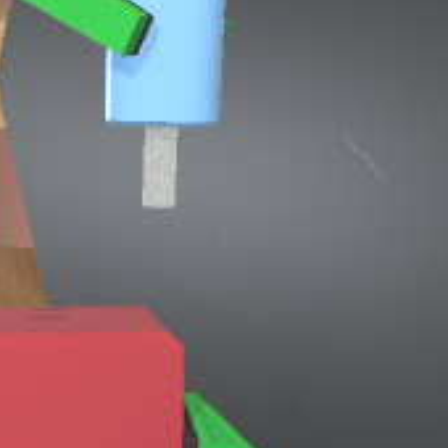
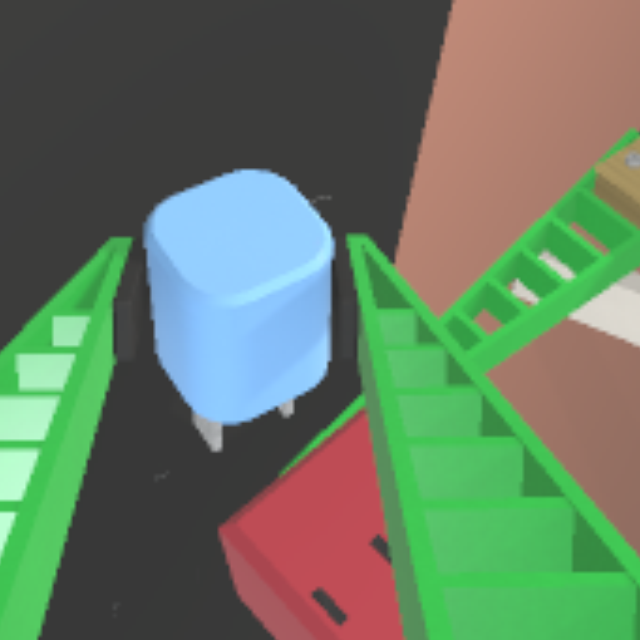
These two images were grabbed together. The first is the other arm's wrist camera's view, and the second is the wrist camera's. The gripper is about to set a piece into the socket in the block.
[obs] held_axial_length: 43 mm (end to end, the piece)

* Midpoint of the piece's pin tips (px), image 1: (158,202)
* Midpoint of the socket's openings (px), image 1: (47,313)
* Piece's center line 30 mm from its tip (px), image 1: (164,51)
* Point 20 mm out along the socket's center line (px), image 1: (46,215)
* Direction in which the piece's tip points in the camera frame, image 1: [-0.01, 0.97, 0.25]
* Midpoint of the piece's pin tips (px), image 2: (244,419)
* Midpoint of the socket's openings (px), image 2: (359,579)
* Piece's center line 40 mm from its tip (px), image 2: (238,244)
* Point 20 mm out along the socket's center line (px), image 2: (352,522)
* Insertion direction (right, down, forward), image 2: [0.11, 0.69, 0.72]
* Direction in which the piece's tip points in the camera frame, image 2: [0.01, 0.76, 0.66]
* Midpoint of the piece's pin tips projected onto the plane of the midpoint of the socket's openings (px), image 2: (259,486)
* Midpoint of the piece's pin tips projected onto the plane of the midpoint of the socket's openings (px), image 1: (158,310)

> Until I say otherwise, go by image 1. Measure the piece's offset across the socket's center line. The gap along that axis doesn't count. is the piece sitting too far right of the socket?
yes

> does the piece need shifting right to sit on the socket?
no

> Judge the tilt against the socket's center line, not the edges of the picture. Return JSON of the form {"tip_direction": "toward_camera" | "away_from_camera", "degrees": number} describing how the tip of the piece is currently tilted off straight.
{"tip_direction": "away_from_camera", "degrees": 8}

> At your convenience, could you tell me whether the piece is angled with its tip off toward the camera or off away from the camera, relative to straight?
Away

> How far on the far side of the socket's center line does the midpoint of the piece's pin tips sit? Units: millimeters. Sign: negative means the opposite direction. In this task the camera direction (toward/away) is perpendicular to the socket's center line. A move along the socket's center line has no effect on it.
3.5

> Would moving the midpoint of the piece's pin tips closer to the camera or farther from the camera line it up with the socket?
Closer

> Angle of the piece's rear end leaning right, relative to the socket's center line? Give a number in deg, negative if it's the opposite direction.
1

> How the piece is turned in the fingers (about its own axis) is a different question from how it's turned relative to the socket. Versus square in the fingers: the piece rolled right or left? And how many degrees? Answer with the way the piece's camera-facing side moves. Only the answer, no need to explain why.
Right, 30°

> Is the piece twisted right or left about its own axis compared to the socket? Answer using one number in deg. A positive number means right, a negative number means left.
-9

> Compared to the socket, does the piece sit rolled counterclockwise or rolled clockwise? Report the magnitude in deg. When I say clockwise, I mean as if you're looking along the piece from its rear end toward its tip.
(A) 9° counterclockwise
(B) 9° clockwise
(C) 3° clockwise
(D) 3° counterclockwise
B

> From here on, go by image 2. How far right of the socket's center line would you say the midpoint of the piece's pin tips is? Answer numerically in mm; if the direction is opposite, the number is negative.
-13.3

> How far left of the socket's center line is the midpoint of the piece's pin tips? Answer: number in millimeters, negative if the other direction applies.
13.3

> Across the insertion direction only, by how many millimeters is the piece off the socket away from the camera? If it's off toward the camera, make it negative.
+19.0 mm

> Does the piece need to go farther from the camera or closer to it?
Closer to the camera, by 19.0 mm.
